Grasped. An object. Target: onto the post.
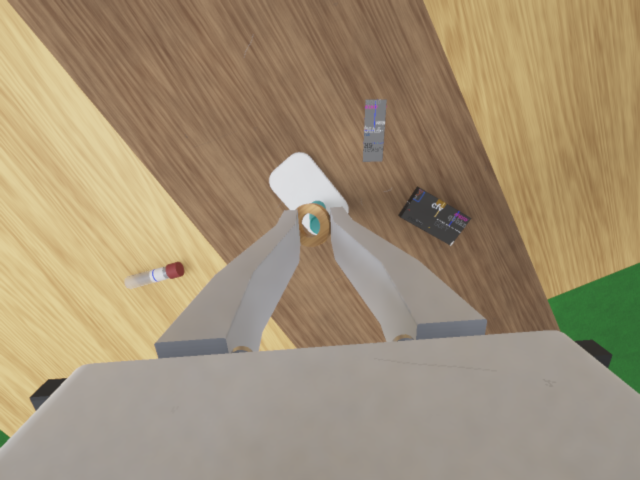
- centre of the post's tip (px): (319, 225)
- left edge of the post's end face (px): (311, 226)
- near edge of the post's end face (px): (318, 217)
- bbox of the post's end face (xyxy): [311, 217, 327, 233]
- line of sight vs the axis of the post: 18°
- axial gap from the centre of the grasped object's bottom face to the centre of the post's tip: 18 mm
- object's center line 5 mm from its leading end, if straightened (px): (312, 226)
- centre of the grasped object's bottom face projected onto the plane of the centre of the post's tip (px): (312, 216)
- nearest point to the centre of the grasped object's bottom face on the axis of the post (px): (320, 234)

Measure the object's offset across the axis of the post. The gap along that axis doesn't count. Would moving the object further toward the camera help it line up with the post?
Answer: No

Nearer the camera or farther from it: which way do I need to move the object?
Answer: Farther from it.

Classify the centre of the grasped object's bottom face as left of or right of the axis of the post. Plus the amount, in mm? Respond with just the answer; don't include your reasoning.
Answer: left, 4 mm

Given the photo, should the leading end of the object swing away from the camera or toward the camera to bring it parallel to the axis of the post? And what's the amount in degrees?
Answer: toward, 12°

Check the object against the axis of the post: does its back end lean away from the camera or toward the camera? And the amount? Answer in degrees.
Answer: toward, 12°

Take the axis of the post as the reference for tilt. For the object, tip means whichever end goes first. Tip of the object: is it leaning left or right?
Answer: Right.
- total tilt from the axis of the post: 28°
